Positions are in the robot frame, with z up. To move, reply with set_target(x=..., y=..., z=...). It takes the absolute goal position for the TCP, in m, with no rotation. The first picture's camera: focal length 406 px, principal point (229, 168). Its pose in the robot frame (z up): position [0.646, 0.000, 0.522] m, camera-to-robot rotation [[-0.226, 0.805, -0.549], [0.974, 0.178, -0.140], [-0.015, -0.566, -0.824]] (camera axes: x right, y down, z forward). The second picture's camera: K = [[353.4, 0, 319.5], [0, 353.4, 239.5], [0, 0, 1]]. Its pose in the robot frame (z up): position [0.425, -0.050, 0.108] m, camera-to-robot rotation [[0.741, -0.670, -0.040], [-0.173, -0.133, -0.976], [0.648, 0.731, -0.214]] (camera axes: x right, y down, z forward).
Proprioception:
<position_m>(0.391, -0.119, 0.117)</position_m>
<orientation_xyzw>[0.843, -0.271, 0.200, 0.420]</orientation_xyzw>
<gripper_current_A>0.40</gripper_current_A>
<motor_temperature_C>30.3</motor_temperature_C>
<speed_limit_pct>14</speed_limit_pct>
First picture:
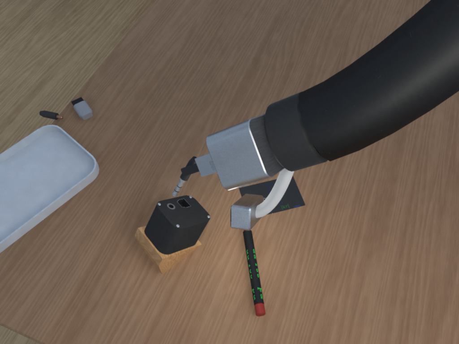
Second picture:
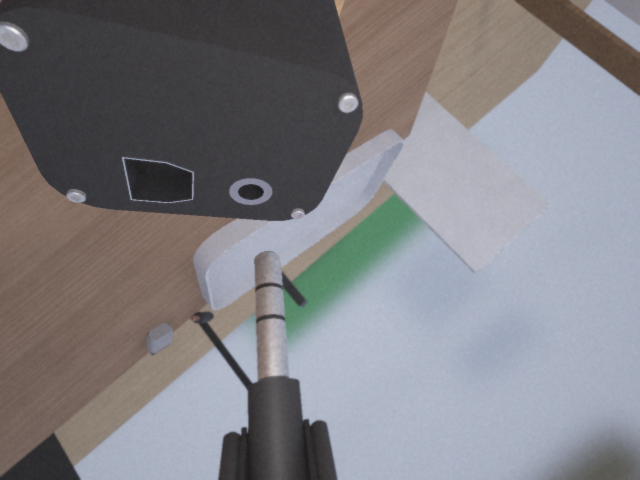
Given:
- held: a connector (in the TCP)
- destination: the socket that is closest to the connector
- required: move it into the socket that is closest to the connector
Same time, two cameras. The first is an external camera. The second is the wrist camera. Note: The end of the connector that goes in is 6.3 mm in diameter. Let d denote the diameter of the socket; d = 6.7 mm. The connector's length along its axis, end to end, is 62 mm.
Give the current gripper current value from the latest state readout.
0.40 A
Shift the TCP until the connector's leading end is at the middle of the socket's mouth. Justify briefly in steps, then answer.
Now at (0.391, -0.119, 0.117)
Move by (0.007, -0.004, -0.017)
x: 0.391 + 0.007 = 0.398
y: -0.119 - 0.004 = -0.123
z: 0.117 - 0.017 = 0.100
So: set_target(x=0.398, y=-0.123, z=0.100)
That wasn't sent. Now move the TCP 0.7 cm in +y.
set_target(x=0.391, y=-0.112, z=0.117)
